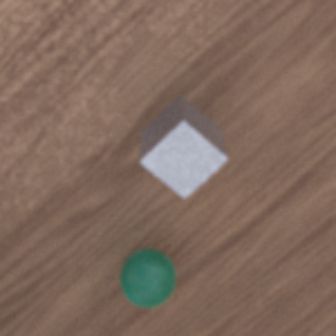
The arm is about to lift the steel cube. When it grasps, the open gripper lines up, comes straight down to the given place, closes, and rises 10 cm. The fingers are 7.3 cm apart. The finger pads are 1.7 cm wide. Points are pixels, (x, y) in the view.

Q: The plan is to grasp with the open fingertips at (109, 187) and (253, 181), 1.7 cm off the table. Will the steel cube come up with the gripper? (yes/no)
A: no
